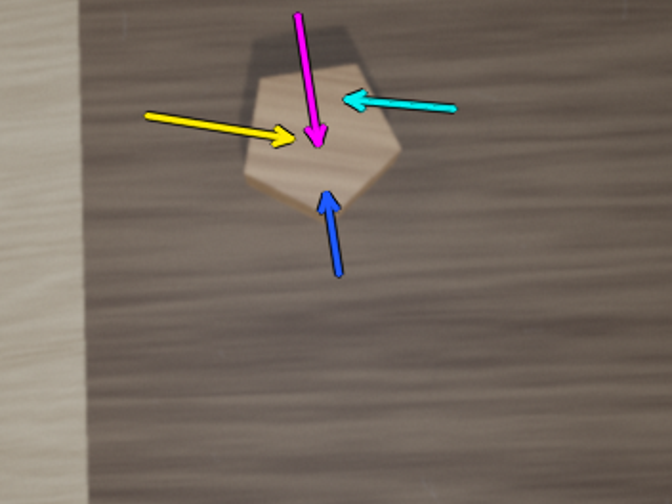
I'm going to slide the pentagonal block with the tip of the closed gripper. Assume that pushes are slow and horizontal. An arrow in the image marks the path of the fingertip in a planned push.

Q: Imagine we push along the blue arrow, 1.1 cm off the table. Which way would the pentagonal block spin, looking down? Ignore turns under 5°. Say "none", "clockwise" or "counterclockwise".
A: none

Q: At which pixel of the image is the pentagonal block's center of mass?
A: (318, 143)

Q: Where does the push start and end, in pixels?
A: From (339, 274) to (326, 194)
